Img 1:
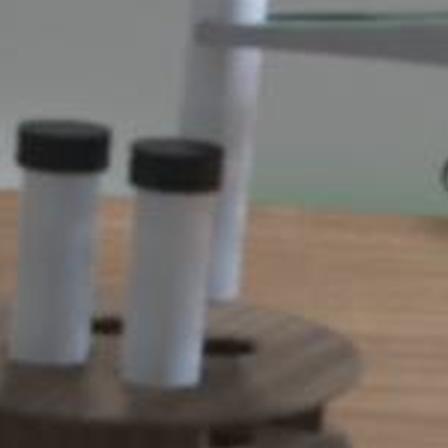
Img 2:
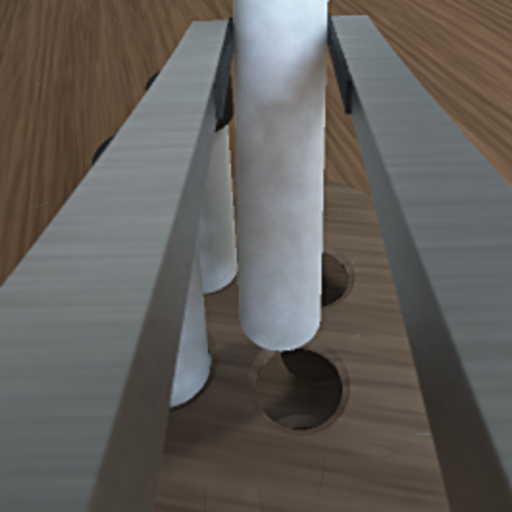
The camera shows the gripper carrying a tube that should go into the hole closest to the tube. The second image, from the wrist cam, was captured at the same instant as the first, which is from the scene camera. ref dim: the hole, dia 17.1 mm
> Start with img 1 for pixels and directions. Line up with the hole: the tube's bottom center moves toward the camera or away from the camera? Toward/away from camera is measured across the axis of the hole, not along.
Away

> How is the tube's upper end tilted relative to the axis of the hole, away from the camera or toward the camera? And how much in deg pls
Away, 2°

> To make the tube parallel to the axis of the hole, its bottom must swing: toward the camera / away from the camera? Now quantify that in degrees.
Away, 2°

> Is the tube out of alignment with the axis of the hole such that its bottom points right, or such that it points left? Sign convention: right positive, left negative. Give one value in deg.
-1

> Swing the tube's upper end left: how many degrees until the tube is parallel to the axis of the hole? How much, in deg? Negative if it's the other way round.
1
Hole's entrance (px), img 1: x=218, y=344
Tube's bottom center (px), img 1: x=199, y=297
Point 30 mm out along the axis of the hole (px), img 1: x=229, y=214
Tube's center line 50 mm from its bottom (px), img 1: x=220, y=76
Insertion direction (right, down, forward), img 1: [-0.11, 0.99, 0.12]
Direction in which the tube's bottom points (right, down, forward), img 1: [-0.11, 0.99, 0.08]
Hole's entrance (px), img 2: x=298, y=381
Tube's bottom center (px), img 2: x=279, y=317
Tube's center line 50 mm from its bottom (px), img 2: x=280, y=90
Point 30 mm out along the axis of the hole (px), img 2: x=293, y=254
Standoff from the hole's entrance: 11 mm
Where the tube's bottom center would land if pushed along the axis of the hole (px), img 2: x=281, y=361
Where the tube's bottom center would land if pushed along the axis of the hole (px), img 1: x=195, y=345
